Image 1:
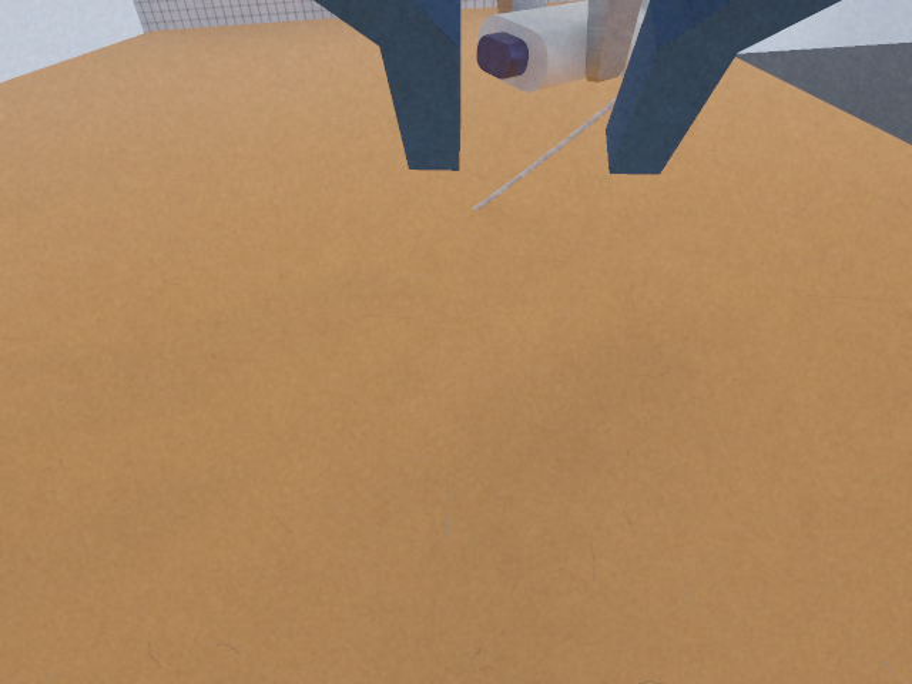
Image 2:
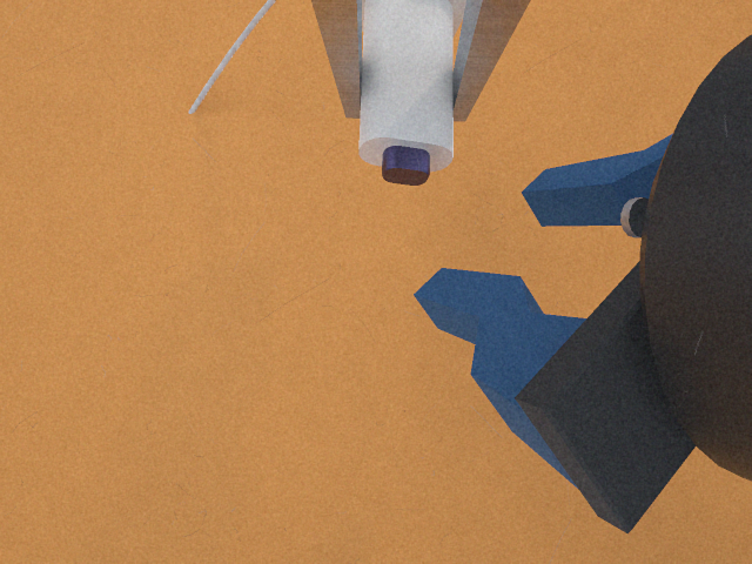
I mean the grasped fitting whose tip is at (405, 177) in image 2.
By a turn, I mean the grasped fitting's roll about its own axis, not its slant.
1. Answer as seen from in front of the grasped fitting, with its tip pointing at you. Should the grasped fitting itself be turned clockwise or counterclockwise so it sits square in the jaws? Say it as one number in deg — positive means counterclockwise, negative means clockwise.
12.2

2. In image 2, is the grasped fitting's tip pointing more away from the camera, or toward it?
toward
